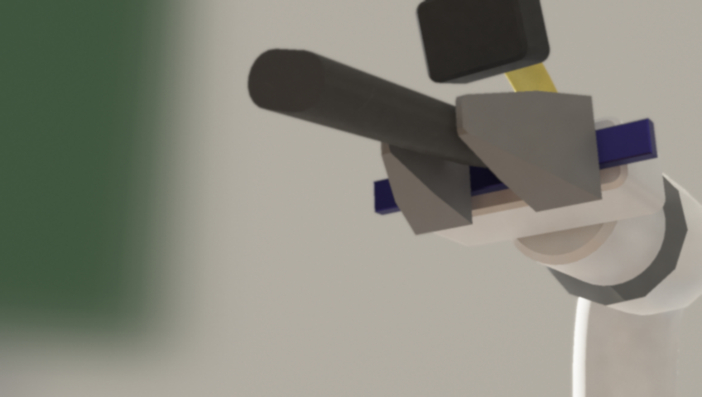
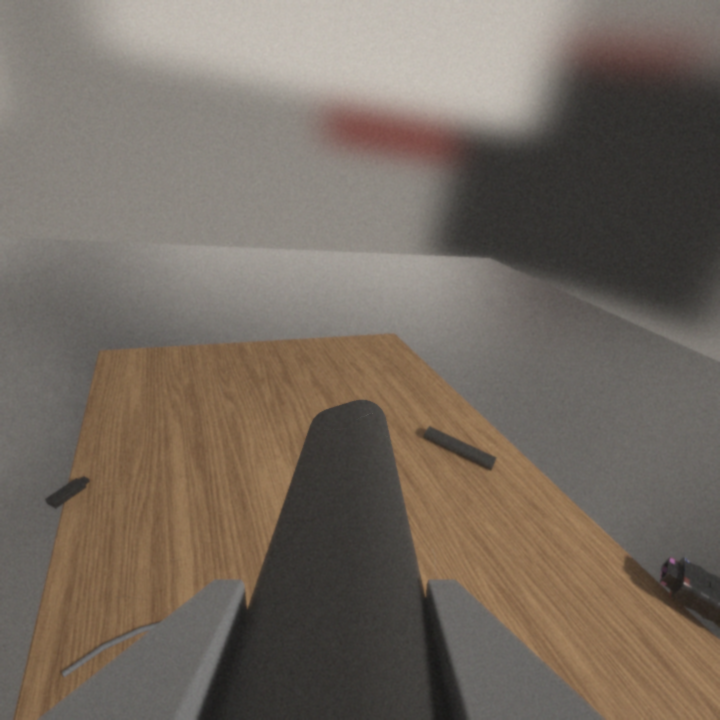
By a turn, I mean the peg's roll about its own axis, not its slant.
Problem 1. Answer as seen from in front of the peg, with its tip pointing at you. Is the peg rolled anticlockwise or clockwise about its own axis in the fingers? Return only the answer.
Clockwise
